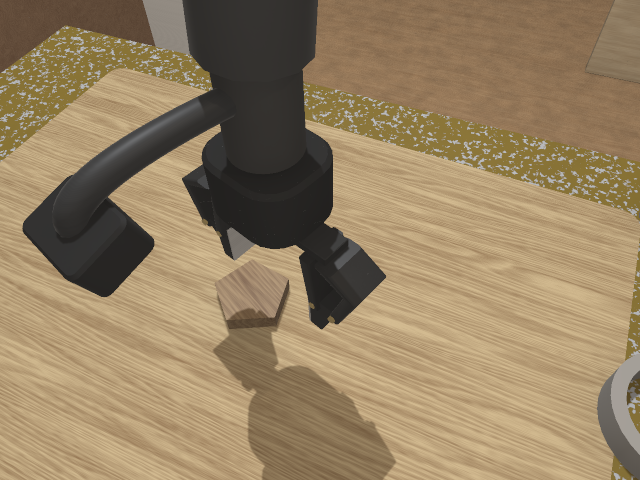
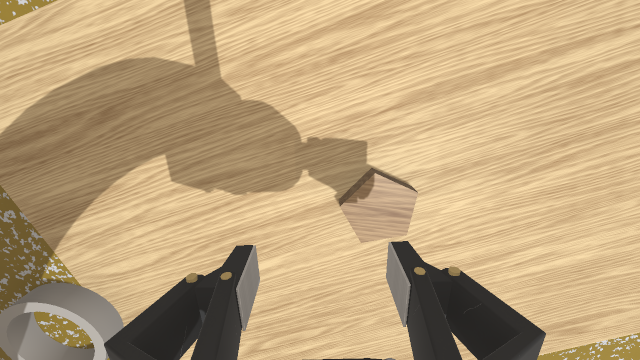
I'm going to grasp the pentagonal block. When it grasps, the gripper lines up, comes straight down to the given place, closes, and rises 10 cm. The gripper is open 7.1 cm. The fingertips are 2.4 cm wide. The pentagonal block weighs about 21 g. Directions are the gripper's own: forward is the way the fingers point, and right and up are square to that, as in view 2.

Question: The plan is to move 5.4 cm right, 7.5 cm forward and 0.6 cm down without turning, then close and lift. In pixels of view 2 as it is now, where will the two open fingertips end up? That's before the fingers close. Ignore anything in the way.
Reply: (344, 209) and (430, 207)

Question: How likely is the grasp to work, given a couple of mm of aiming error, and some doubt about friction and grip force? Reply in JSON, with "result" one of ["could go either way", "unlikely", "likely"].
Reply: {"result": "unlikely"}
